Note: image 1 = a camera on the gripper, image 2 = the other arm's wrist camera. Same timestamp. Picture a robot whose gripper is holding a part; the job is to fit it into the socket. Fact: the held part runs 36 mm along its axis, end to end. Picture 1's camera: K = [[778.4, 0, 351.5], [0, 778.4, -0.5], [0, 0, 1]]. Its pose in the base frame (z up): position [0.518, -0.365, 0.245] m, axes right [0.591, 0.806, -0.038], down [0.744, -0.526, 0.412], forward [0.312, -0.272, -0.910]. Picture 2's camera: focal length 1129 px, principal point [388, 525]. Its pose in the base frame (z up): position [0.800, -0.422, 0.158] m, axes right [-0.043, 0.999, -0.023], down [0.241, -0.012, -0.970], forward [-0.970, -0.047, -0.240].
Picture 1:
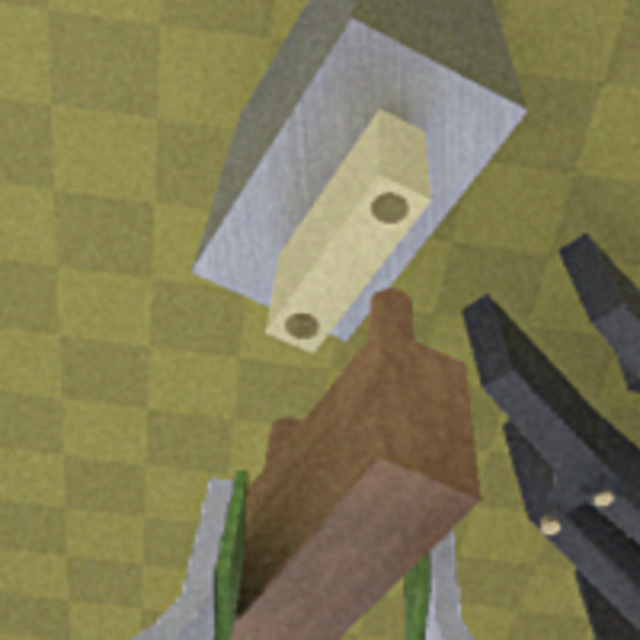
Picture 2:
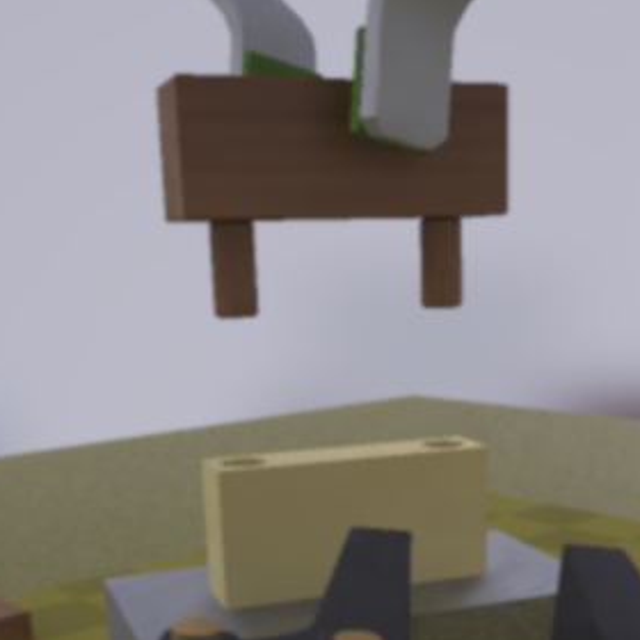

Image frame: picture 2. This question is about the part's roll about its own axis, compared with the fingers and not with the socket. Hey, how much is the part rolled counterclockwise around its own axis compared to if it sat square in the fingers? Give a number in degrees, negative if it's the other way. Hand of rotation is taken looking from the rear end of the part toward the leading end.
-26
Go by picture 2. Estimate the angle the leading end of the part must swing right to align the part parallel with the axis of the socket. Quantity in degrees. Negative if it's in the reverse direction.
0
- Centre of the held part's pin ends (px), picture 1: [337, 368]
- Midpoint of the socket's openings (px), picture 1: [344, 269]
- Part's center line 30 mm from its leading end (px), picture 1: [325, 548]
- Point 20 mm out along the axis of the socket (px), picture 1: [338, 350]
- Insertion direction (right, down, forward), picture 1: [0.04, -0.41, 0.91]
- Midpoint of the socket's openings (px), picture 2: [346, 452]
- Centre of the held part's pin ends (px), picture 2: [342, 312]
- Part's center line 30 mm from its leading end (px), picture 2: [336, 123]
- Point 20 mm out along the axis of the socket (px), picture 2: [342, 336]
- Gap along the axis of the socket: 23.9 mm
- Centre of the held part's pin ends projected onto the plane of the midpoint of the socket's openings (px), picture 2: [347, 452]
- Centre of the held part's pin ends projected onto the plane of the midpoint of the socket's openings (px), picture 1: [344, 269]
